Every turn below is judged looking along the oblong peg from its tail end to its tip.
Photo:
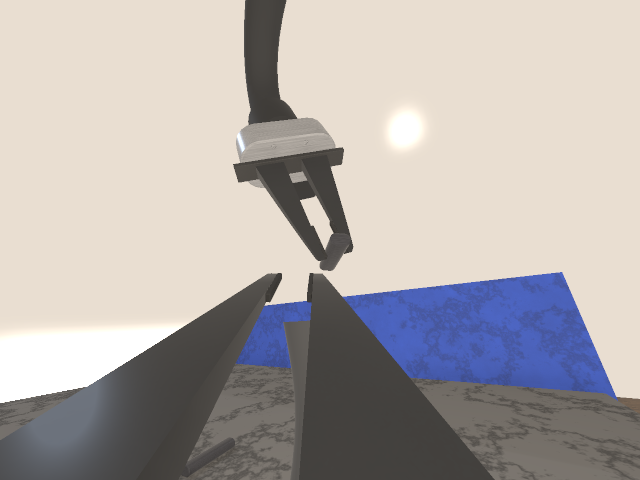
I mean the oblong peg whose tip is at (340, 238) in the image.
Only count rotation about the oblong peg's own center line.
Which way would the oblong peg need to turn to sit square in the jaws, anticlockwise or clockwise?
clockwise
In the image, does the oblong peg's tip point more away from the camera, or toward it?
toward
